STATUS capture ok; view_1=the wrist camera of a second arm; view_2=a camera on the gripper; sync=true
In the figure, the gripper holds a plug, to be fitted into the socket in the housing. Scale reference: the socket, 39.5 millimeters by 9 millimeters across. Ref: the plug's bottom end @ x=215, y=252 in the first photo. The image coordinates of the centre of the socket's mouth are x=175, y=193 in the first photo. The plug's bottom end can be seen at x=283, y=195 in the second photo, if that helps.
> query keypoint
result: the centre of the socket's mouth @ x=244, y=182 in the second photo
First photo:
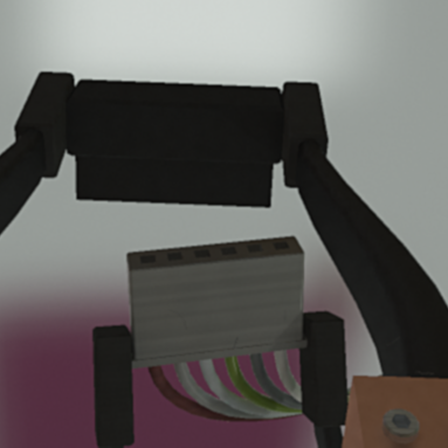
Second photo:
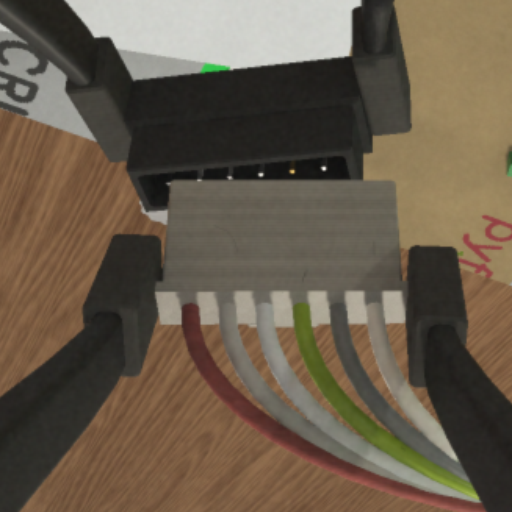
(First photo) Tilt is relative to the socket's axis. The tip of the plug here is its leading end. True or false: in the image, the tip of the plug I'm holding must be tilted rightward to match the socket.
True

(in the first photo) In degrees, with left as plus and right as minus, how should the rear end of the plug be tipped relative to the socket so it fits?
+3°

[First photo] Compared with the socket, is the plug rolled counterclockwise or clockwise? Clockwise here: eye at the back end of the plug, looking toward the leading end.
Clockwise

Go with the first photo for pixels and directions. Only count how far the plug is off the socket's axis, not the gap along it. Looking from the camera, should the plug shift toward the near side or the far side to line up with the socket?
Far side
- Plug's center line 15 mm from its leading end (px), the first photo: x=216, y=310
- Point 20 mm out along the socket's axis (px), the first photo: x=173, y=271
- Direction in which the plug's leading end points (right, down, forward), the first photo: [-0.01, -0.94, -0.33]
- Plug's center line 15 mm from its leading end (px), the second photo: x=283, y=262
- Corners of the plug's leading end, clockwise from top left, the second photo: x=169, y=179, x=396, y=179, x=393, y=211, x=174, y=211
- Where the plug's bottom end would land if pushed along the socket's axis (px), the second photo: x=287, y=151
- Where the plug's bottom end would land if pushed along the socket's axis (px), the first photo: x=217, y=208
